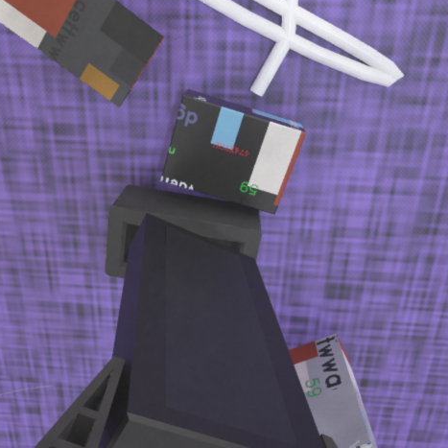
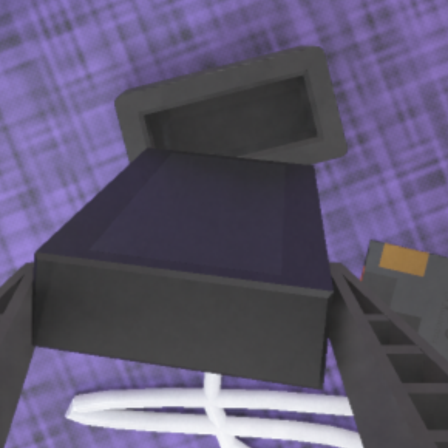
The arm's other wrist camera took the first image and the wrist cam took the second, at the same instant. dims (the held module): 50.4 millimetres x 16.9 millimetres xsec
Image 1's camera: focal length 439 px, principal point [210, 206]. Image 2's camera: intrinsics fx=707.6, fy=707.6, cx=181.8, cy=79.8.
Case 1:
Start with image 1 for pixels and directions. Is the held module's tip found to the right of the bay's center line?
yes
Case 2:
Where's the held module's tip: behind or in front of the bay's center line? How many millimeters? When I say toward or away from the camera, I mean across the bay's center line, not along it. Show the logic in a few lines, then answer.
Tip at [193, 251], bay at [180, 254]
Gap along the axis ≈ 20.5 mm
Pushed straight in, it lands at [197, 230]
Its miss has a component of 26.7 px toward the viewer
Scale that way ≈ 1.89 px/mm
Offset = 26.7 / 1.89 = 14.1 mm
Answer: in front, 14.1 mm
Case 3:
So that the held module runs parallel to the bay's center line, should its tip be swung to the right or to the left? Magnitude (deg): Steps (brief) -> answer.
Tip at [193, 251]
50 mm back along its center line: [202, 329]
If it were straight, that would be at [177, 326]
The difference has a component of 24.7 px to the right
At about 3.16 px/mm, that's 24.7 / 3.16 = 7.8 mm
Its tail end leans asin(7.8 / 50) = 9° that way, so its tip points to the left
Answer: right, 9 degrees
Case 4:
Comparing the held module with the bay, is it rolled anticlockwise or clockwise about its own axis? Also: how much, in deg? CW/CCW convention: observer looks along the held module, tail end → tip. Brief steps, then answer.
Across its tip, its midline runs from [139, 229] to [243, 272]
Matched to the bay, that would run from [134, 246] to [249, 256]
So it's rolled about 19° clockwise
Answer: clockwise, 19 degrees
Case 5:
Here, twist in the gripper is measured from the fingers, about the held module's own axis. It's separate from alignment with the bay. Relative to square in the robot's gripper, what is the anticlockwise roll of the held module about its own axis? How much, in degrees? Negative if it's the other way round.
-4
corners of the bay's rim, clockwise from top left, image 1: [125, 224], [241, 244], [233, 282], [122, 263]
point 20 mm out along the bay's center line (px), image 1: [175, 276]
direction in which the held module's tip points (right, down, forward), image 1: [-0.09, -0.40, 0.91]
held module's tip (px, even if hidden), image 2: [227, 183]
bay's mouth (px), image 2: [231, 126]
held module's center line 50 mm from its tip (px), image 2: [208, 233]
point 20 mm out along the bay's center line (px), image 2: [235, 134]
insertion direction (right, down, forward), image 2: [0.00, -0.05, 1.00]
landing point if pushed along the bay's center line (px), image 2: [223, 170]
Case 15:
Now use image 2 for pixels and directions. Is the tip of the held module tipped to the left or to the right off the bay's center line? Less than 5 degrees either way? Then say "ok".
right
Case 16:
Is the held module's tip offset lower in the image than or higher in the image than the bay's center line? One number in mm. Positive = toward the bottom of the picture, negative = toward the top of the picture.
+14.8
